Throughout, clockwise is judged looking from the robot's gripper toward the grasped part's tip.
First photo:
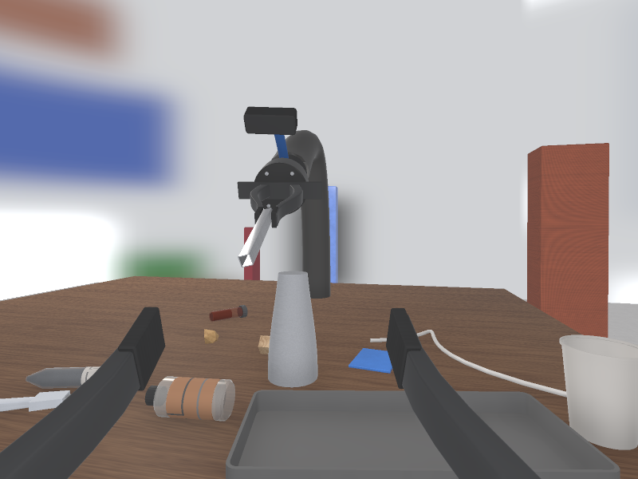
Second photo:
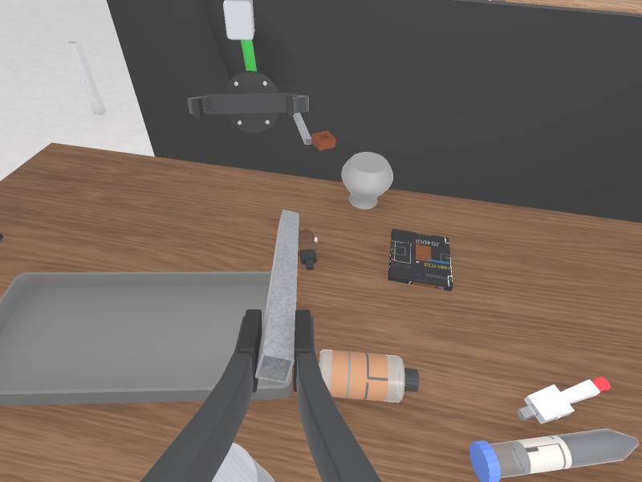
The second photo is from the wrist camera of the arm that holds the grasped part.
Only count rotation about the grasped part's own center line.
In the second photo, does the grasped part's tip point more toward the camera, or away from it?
away

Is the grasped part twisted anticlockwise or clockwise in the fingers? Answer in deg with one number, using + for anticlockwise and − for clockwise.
-14

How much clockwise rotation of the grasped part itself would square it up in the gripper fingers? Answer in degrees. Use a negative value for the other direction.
-14
